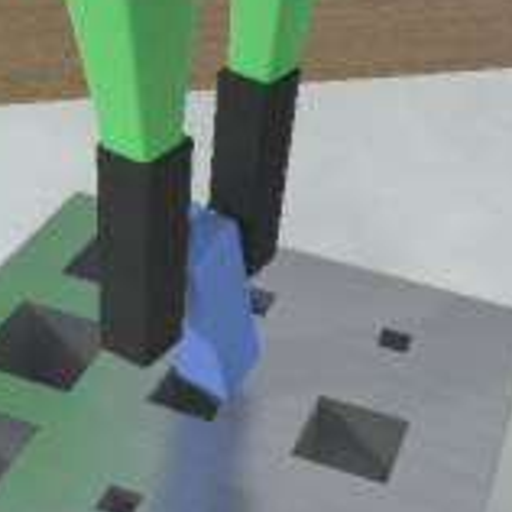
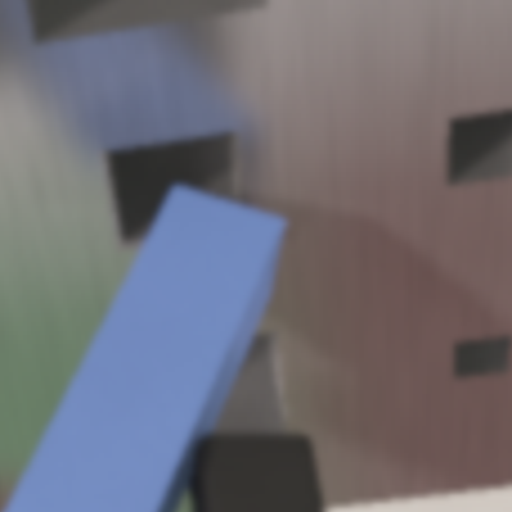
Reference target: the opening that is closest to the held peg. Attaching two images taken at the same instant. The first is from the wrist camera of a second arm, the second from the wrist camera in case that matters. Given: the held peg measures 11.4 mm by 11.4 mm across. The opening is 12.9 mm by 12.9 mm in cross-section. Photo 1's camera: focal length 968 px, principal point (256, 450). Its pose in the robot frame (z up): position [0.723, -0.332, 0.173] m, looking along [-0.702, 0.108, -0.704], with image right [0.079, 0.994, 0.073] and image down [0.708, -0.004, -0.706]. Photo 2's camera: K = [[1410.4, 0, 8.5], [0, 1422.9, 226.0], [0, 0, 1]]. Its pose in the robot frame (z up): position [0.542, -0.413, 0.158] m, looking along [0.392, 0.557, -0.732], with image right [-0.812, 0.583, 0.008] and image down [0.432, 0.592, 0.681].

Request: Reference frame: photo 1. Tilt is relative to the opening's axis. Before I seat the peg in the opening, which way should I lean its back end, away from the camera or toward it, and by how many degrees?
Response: Away from the camera, by 24 degrees.
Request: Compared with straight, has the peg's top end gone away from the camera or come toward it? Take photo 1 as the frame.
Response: Toward
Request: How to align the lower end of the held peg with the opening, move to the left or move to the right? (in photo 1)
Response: Left
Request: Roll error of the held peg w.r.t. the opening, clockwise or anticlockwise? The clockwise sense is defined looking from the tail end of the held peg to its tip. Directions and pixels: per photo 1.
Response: Clockwise
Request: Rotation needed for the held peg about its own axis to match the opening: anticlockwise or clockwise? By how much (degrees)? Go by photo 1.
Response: 11 degrees anticlockwise
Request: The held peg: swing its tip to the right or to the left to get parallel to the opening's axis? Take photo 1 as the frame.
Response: Left
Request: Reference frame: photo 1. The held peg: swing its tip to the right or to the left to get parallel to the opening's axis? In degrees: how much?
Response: 9 degrees left
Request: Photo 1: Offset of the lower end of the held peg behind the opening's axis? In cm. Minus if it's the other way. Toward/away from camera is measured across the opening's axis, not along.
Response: 0.3
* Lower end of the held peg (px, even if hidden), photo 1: (219, 366)
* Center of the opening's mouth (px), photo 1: (193, 389)
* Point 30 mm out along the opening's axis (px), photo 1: (198, 256)
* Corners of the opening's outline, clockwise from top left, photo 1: (175, 360), (236, 378), (211, 419), (148, 400)
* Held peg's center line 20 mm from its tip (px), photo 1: (205, 315)
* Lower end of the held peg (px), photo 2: (225, 236)
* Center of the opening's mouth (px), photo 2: (175, 193)
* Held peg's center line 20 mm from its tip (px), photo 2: (156, 382)
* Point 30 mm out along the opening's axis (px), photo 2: (208, 423)
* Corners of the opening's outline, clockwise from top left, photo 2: (104, 154), (233, 135), (243, 229), (121, 246)
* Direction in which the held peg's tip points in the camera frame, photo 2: [0.42, -0.67, 0.61]
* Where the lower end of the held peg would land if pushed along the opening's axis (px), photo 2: (221, 212)
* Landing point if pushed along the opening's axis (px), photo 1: (218, 380)
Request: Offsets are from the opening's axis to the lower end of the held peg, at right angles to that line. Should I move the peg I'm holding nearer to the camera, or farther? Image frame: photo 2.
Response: I should move it nearer.
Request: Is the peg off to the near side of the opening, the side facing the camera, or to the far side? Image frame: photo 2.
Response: far
